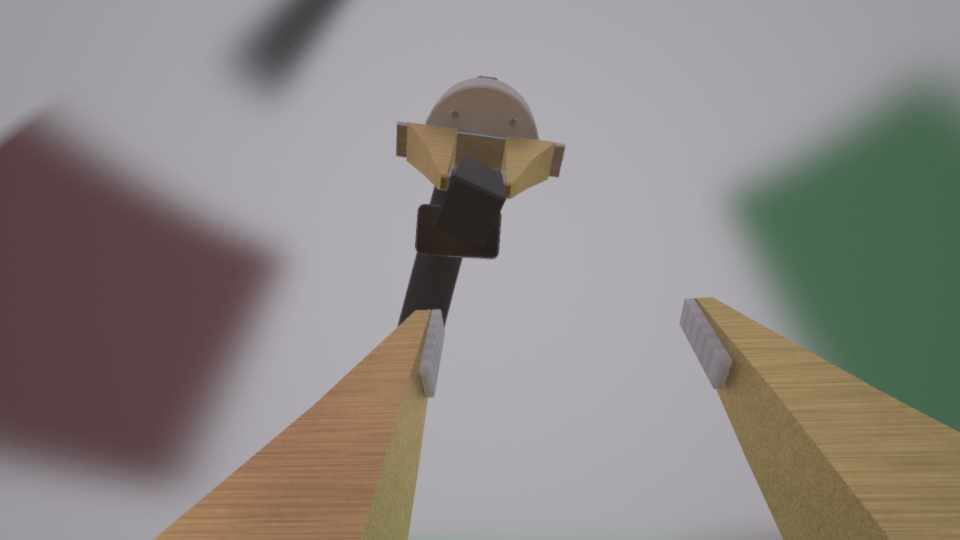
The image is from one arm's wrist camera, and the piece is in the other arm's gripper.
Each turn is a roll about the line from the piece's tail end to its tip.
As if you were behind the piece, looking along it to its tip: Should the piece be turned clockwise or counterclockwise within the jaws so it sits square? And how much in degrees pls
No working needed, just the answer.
clockwise, 18°
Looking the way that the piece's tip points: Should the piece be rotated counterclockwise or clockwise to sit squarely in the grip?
clockwise
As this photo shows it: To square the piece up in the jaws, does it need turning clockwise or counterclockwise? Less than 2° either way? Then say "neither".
counterclockwise
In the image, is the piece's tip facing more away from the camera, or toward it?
toward
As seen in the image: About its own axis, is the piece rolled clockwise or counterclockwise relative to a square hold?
clockwise
